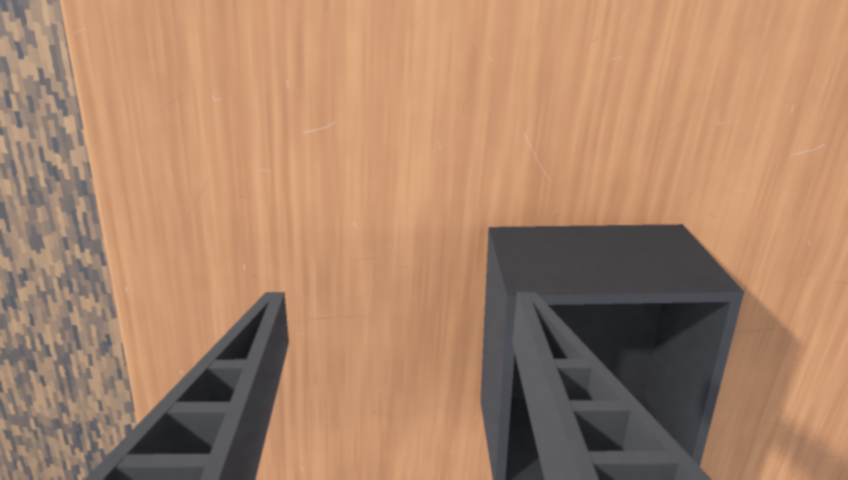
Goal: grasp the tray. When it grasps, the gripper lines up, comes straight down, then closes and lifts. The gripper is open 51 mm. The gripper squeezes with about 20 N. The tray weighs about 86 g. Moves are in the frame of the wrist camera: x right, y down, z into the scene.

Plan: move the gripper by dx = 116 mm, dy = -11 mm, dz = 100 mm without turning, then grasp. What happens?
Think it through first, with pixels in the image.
Open fingertips: (651, 256) and (784, 256)
Their height above the table: 34 mm
Way in: a finger hits the tray at (657, 301).
Answer: A finger hits the tray on the way in.
